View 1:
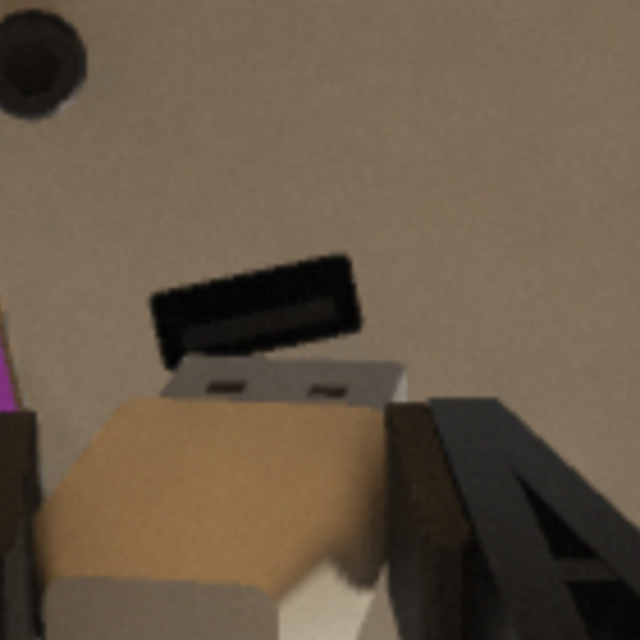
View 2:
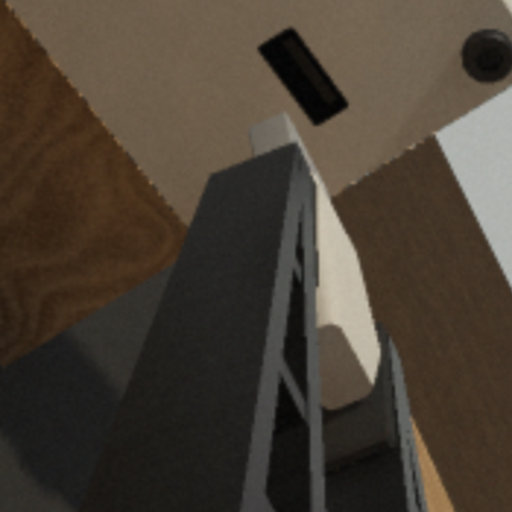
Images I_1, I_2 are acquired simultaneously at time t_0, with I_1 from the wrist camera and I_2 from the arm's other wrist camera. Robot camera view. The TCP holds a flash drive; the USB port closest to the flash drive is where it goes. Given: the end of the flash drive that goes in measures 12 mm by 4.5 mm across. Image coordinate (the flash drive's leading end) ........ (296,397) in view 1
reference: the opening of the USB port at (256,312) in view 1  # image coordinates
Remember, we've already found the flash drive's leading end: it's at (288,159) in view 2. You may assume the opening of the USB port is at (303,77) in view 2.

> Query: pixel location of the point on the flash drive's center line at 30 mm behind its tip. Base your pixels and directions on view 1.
(179,604)

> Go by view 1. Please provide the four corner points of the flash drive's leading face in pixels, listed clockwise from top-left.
(185,353), (408,361), (408,442), (187,433)

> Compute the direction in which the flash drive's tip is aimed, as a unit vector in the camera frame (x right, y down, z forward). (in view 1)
[0.21, -0.30, 0.93]

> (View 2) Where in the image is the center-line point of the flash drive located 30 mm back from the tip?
(326,341)

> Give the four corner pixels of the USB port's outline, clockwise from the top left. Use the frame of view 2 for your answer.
(255,47), (291,24), (351,105), (315,128)

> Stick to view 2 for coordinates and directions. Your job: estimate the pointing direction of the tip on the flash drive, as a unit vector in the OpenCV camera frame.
[-0.21, -0.54, 0.82]

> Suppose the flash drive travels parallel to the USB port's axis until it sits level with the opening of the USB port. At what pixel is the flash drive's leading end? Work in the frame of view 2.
(290,71)

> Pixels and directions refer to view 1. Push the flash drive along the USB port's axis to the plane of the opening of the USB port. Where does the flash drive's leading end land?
(277,293)

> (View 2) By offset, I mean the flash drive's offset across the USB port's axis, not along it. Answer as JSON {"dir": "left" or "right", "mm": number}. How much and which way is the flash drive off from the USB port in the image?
{"dir": "left", "mm": 1.7}

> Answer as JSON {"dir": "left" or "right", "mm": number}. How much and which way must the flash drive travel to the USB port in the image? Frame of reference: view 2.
{"dir": "right", "mm": 1.7}

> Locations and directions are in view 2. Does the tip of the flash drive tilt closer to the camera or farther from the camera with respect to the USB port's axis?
closer

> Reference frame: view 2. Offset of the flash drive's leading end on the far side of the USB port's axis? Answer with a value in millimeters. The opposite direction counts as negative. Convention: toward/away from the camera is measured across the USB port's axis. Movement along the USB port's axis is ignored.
-0.7

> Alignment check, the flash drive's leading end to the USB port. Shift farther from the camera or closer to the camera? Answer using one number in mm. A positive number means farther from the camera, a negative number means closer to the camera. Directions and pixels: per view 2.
0.7

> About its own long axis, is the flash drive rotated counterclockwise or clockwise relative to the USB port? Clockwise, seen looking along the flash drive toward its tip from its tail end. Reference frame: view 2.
clockwise

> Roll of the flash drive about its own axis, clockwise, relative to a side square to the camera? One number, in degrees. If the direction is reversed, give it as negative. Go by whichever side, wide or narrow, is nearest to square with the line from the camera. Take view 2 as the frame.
-13

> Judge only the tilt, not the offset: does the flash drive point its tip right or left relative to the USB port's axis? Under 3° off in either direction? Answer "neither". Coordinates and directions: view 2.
left

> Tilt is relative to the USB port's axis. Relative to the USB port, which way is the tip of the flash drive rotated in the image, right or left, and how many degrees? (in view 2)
Left, 7 degrees
